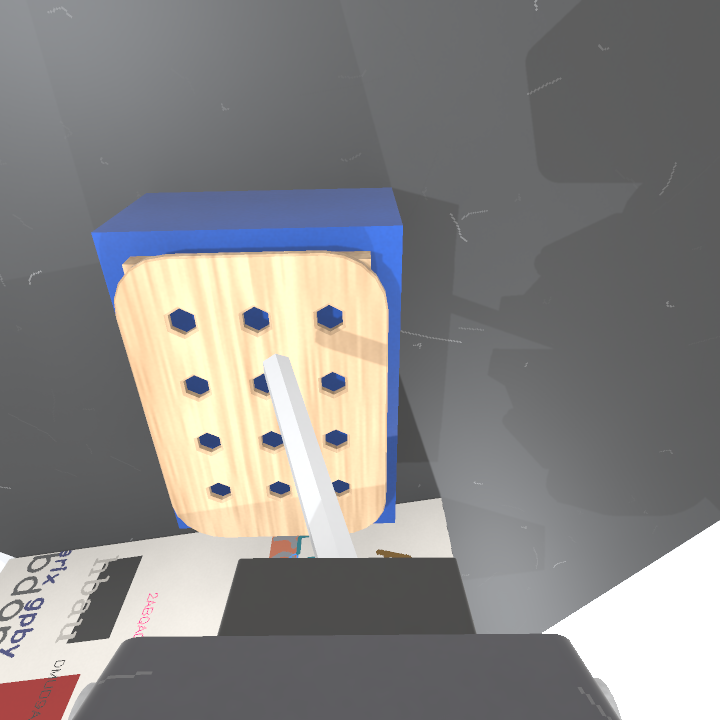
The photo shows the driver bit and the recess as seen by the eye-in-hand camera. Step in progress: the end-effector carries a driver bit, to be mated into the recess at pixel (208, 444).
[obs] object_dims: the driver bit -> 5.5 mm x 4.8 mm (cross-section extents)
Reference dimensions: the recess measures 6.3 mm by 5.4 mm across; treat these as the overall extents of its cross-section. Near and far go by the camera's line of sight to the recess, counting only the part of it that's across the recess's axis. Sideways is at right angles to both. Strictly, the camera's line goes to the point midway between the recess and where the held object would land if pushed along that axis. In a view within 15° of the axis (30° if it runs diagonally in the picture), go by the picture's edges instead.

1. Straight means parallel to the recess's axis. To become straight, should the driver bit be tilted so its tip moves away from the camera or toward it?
It should be tilted so its tip moves away from the camera.

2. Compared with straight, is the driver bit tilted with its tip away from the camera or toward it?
It's tilted with its tip toward the camera.

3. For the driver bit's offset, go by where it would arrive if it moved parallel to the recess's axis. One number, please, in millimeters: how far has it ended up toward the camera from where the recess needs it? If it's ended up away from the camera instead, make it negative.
+37.3 mm

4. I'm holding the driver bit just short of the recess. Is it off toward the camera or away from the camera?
It's off toward the camera.

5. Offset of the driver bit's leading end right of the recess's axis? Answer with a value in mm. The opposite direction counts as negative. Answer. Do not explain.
8.3

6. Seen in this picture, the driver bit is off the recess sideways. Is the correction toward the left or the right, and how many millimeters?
Toward the left, 8.3 mm

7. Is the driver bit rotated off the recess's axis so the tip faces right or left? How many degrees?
19 degrees left

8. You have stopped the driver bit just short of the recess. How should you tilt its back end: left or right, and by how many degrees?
Left, 19°

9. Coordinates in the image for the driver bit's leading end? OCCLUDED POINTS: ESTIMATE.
[275, 363]

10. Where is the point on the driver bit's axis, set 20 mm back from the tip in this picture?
[300, 443]

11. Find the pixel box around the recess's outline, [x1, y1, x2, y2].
[196, 434, 220, 453]

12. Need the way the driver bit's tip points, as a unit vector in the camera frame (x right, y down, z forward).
[-0.31, -0.62, 0.72]

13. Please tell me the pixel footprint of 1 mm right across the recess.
4.2

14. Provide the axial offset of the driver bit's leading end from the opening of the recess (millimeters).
15.0

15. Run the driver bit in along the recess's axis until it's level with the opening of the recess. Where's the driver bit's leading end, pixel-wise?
[284, 326]
